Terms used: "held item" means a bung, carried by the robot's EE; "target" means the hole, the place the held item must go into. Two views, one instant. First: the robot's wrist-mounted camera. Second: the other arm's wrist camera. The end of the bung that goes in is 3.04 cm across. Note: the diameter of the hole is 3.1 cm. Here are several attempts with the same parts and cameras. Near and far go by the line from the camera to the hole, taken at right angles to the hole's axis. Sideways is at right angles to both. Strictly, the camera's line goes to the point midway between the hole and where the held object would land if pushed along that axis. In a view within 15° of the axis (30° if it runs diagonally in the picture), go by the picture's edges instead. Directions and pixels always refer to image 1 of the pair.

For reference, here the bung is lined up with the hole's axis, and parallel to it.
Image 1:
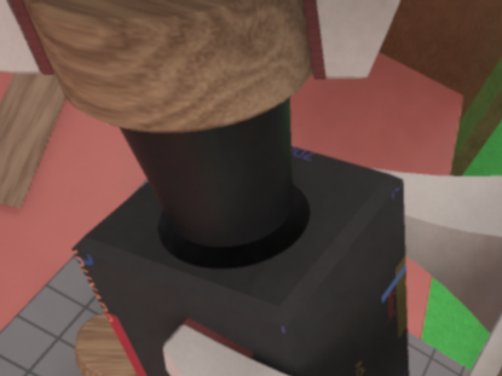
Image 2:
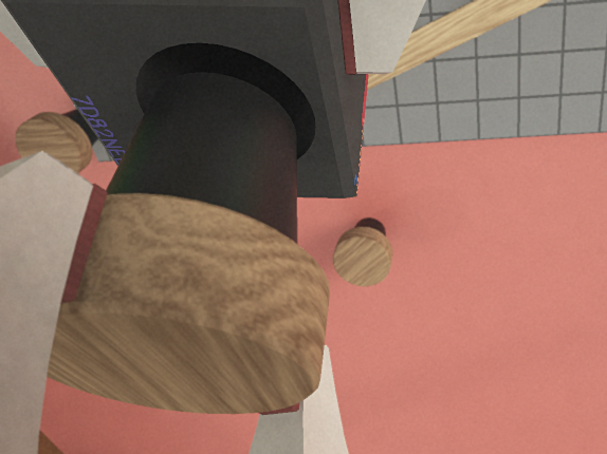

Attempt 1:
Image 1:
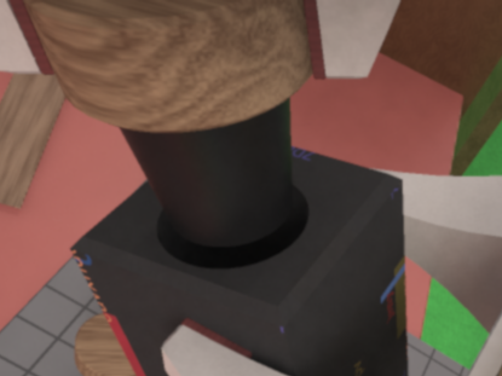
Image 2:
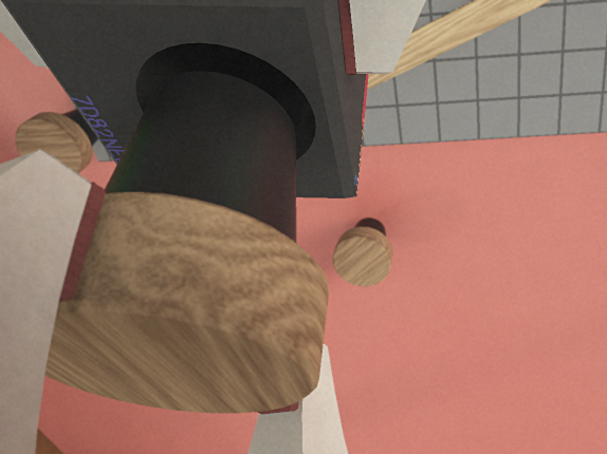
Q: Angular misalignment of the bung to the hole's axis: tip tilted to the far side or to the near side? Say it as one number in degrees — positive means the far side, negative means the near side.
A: 0
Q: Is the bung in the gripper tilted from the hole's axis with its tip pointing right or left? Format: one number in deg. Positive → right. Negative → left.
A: 0
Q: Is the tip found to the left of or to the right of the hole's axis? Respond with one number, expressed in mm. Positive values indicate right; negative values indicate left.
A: 0
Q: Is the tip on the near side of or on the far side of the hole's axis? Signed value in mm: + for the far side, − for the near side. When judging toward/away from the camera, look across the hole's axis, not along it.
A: 0

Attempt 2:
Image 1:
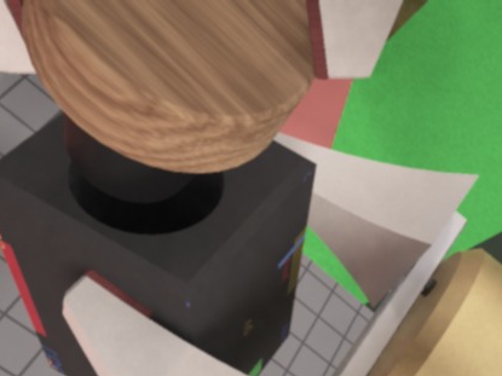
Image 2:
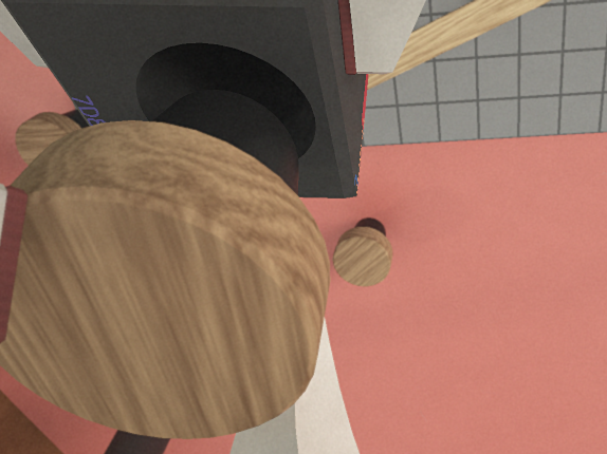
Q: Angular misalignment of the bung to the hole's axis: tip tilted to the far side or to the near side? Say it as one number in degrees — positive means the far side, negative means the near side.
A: 16
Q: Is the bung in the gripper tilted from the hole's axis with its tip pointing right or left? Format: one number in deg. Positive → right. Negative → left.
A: -14
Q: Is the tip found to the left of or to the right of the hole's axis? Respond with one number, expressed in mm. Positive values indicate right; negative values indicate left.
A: -2
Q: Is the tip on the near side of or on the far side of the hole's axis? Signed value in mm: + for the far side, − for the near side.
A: 2

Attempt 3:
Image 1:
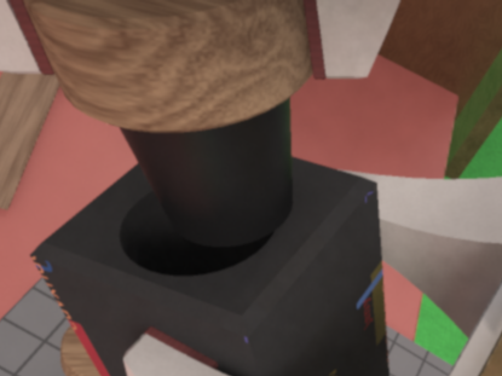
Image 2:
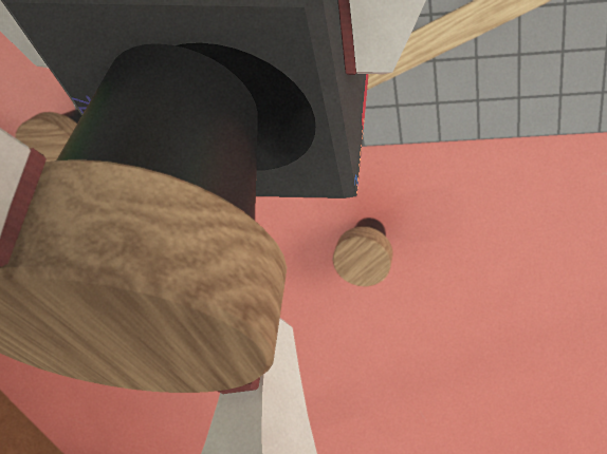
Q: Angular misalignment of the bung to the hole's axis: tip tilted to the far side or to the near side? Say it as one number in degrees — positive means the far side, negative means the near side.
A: 0
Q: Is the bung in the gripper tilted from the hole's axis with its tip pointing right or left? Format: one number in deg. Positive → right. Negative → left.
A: 0
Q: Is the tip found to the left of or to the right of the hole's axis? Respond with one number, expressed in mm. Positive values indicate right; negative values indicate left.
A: 7
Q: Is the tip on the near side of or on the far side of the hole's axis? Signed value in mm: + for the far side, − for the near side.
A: 3
